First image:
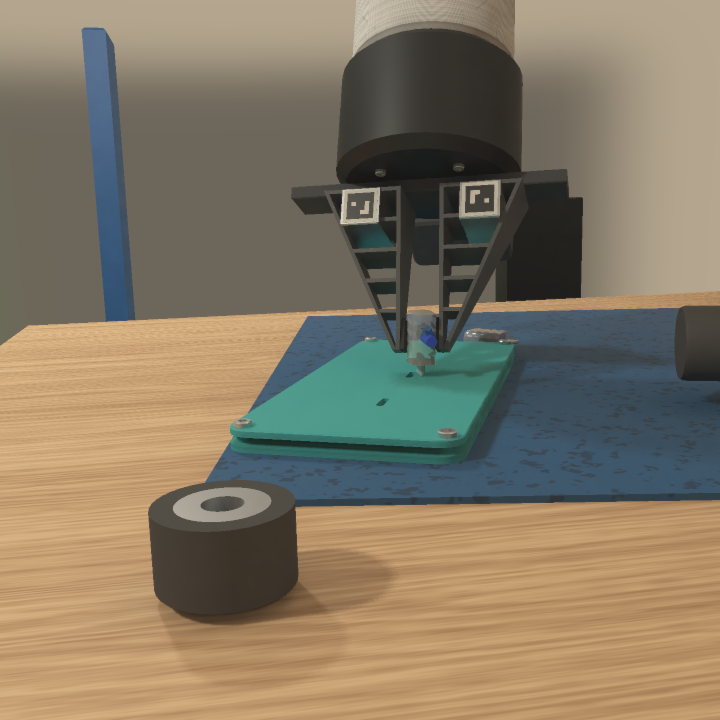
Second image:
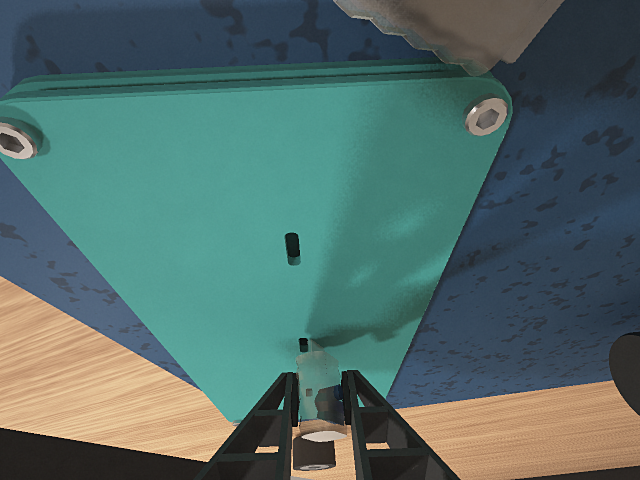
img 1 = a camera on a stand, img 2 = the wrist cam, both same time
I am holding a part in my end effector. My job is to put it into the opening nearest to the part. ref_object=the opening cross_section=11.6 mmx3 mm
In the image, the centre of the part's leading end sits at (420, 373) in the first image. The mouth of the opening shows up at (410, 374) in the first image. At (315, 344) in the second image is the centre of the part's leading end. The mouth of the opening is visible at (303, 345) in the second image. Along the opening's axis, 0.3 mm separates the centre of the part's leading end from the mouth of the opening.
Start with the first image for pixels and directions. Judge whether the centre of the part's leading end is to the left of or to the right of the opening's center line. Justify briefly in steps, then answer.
Tip at (420, 373), opening at (410, 374)
Gap along the axis ≈ 0.3 mm
Pushed straight in, it lands at (420, 374)
Its miss has a component of 9.6 px to the right
Scale that way ≈ 2.32 px/mm
Offset = 9.6 / 2.32 = 4.1 mm
=> Right

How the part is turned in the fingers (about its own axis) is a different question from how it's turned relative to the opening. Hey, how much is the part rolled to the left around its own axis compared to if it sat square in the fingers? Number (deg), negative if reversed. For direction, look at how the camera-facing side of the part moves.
-26

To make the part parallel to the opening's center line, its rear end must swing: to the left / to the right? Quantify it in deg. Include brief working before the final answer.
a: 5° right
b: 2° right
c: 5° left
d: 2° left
Tip at (420, 373)
20 mm back along its center line: (421, 328)
If it were straight, that would be at (419, 328)
The difference has a component of 1.4 px to the right
At about 2.35 px/mm, that's 1.4 / 2.35 = 0.6 mm
Its rear end leans asin(0.6 / 20) = 2° that way, so its tip points to the left
=> d

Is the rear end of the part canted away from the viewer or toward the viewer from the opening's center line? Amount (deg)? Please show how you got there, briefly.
If it were straight, the part would be seen about 78° from end-on
It's seen about 77° from end-on
Its rear end leans 78 - 77 = 1° toward the viewer, so its tip points away from the viewer
=> Toward, 1°

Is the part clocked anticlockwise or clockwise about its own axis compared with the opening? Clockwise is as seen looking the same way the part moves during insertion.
Anticlockwise
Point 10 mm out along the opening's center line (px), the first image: (410, 351)
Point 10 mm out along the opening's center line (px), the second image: (304, 375)
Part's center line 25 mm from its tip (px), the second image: (324, 429)
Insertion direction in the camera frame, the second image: [-0.06, -0.75, 0.66]
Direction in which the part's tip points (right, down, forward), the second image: [-0.09, -0.76, 0.65]
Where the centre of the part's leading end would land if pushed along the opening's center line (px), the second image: (315, 343)
